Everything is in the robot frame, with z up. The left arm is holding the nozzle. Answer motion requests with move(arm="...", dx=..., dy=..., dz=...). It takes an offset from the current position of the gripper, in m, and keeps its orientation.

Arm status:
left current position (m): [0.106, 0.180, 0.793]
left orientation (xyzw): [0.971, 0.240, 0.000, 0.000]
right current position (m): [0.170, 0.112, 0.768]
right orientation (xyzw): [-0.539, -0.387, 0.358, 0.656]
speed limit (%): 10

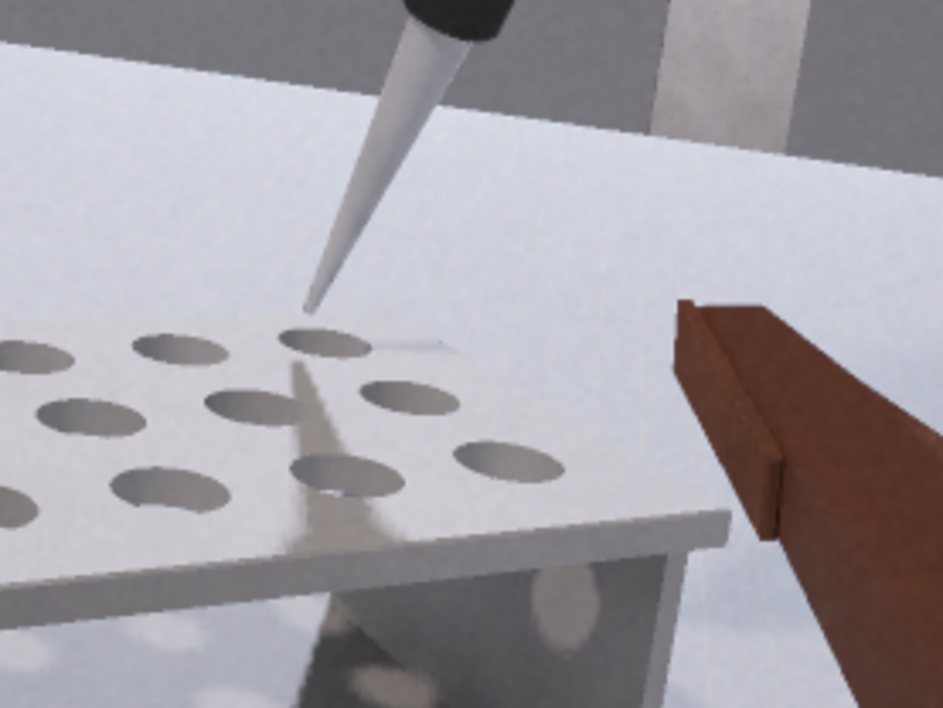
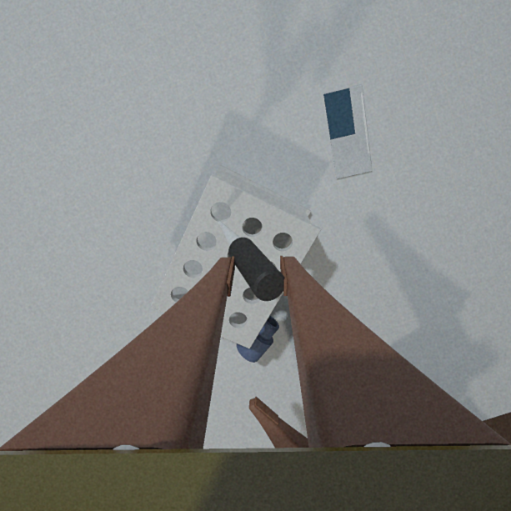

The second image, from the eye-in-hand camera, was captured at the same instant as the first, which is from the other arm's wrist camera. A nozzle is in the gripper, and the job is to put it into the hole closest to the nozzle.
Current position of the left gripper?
[0.106, 0.180, 0.793]
